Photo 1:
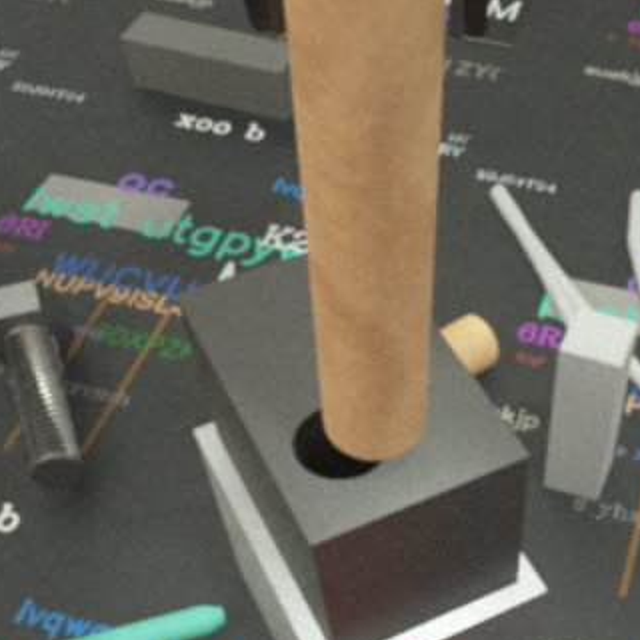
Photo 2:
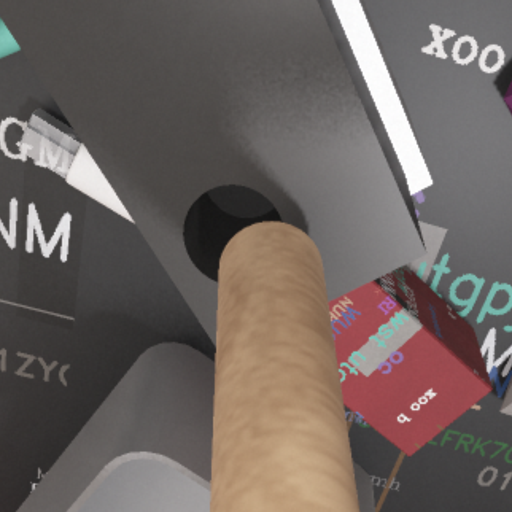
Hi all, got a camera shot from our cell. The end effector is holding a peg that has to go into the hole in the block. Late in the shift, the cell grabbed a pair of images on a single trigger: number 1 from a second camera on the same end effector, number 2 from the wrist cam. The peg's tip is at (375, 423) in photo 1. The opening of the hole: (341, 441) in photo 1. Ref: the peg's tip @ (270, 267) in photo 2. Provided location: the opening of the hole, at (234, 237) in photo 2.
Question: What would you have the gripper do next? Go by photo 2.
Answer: Swing the peg's tail end 4° to the left and 3° nearer to the camera, pivoting on its tip. Shift the peg 7.4 mm to the left and 1.3 mm nearer to the camera. Then push it straight in.
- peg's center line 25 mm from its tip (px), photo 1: (372, 329)
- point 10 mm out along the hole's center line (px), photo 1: (336, 405)
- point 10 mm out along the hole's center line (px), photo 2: (230, 259)
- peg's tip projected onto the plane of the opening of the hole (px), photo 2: (272, 250)
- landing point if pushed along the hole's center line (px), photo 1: (378, 451)
